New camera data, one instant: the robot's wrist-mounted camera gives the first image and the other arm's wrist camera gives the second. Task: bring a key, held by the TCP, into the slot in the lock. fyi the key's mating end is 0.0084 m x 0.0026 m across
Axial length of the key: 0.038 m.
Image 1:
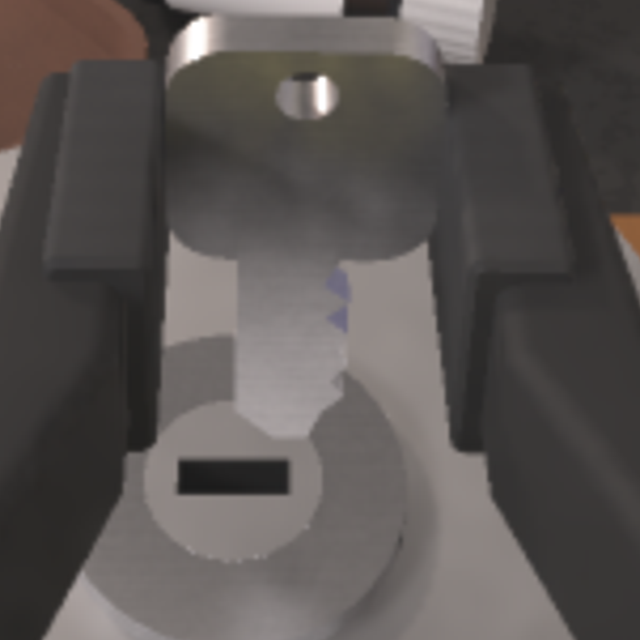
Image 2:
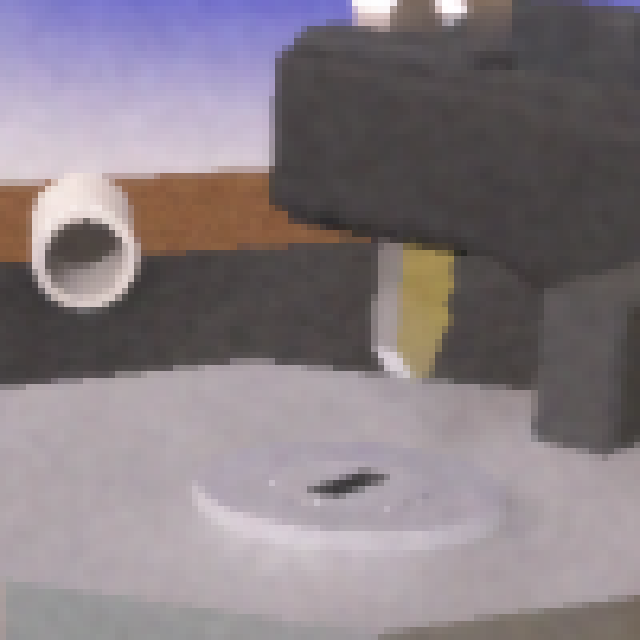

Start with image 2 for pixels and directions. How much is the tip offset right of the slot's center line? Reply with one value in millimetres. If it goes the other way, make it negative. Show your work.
Tip at [410, 374], slot at [350, 484]
Gap along the axis ≈ 10.2 mm
Pushed straight in, it lands at [404, 481]
Its miss has a component of 53.8 px right
Scale that way ≈ 11.18 px/mm
Offset = 53.8 / 11.18 = 4.8 mm
Final answer: 4.8

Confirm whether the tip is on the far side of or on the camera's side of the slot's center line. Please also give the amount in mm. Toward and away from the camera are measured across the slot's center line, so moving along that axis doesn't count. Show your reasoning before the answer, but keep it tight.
Image 2: tip at [410, 374], slot at [350, 484]
Image 1: tip at [289, 422], slot at [233, 476]
Let g be the gap along the axis, d the offset away from image 2's camera, and s the offset to the right in image 2
s ≈ 4.8 mm
In image 2 it looks 10.3 mm out along the axis: 0.95 g + 0.3 d = 10.3
In image 1 it looks 4.2 mm across the axis (right is positive): 0.82 d + 0.57 s = 4.2
Solving: g = 10.3 mm, d = 1.8 mm
Final answer: Far side, 1.8 mm

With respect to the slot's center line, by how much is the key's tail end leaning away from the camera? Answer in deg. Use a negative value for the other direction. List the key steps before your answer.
If it were straight, the key would be seen about 75° from end-on
It's seen about 75° from end-on
Its tail end leans 75 - 75 = 0°
Final answer: 0

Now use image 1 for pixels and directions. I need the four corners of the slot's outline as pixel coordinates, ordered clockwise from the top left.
[178, 458], [289, 459], [289, 495], [176, 494]

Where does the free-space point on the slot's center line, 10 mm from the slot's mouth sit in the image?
[233, 391]

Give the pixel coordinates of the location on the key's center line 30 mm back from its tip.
[304, 122]

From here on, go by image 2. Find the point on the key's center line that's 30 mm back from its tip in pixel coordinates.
[432, 44]

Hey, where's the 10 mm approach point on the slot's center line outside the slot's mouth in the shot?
[355, 378]

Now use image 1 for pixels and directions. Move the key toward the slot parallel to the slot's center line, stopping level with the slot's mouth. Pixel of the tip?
[286, 510]

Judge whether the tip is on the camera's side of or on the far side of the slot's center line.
Camera's side

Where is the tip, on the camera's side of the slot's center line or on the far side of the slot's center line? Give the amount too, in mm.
Camera's side, 2.8 mm
